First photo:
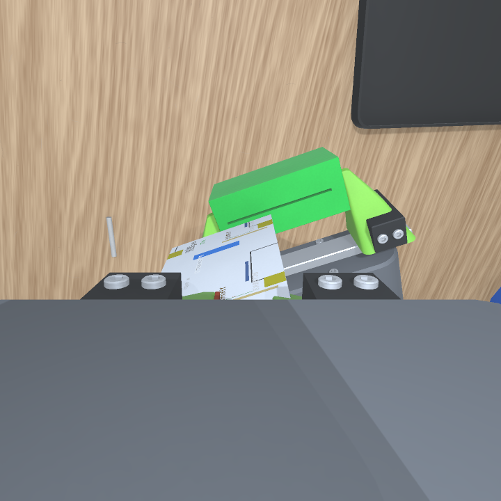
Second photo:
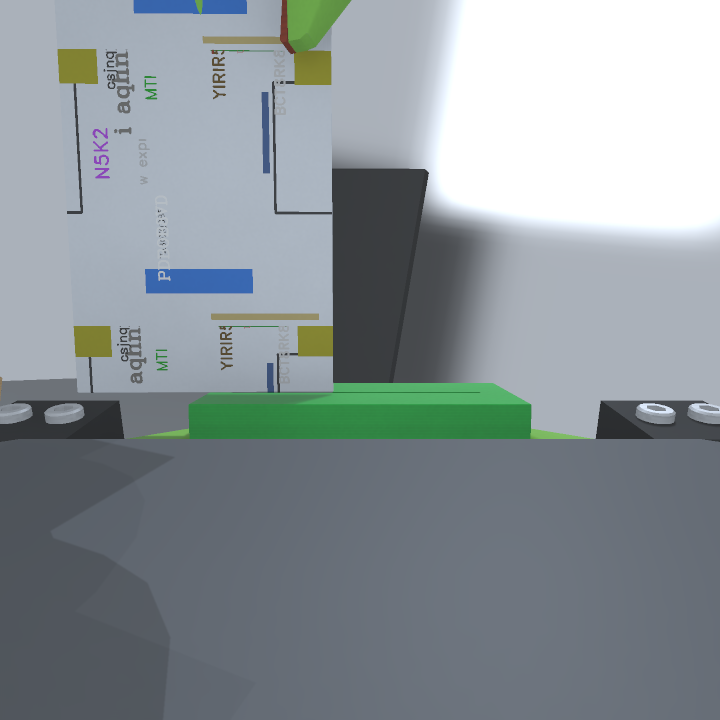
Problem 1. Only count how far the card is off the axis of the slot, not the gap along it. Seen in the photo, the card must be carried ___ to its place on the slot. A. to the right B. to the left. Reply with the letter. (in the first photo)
A
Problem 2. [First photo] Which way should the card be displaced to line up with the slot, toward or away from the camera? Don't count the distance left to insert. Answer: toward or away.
toward
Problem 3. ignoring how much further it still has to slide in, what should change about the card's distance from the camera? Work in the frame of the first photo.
make it closer
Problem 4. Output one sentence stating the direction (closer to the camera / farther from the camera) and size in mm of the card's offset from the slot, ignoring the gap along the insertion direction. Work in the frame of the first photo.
The card is 12 mm farther from the camera.
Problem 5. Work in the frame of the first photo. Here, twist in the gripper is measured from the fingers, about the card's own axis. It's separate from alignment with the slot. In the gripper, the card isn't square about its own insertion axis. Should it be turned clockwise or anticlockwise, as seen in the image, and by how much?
clockwise, 20.3°
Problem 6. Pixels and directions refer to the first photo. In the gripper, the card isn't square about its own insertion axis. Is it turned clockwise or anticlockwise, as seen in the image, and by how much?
anticlockwise, 20.3°
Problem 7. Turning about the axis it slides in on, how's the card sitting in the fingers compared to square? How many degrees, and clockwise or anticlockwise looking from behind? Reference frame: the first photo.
20.3 degrees anticlockwise
